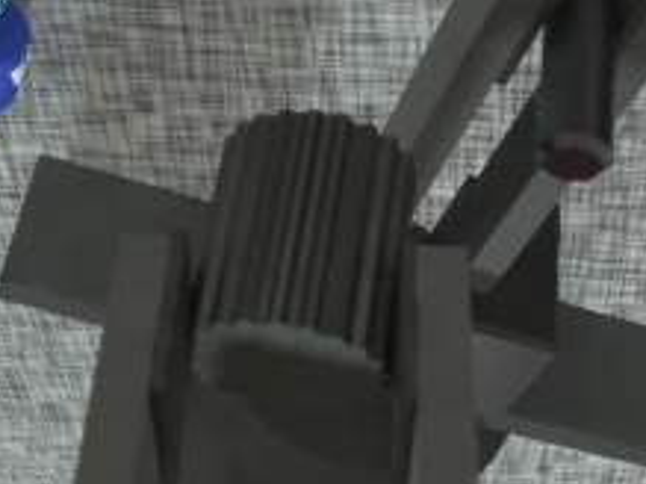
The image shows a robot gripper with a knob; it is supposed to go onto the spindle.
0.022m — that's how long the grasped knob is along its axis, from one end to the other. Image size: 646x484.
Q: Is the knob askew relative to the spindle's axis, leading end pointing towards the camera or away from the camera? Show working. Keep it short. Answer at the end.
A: If it were straight, the knob would be seen about 56° from end-on
It's seen about 58° from end-on
Its tail end leans 58 - 56 = 2° away from the camera, so its leading end points towards the camera
Answer: towards

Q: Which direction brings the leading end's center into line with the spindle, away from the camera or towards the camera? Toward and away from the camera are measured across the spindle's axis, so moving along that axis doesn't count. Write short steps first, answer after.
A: Leading end at x=320, y=165, spindle at x=573, y=165
Gap along the axis ≈ 1.3 mm
Pushed straight on, it lands at x=322, y=154
Its miss has a component of 20.5 px away from the camera
Scale that way ≈ 5.83 px/mm
Offset = 20.5 / 5.83 = 3.5 mm
Answer: towards

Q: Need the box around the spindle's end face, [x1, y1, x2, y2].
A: [544, 148, 602, 182]

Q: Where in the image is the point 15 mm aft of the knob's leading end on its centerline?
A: x=296, y=297

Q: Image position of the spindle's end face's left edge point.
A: x=544, y=161

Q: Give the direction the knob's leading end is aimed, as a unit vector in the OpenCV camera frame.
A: [0.12, -0.87, 0.48]

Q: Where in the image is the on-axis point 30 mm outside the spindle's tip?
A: x=555, y=446
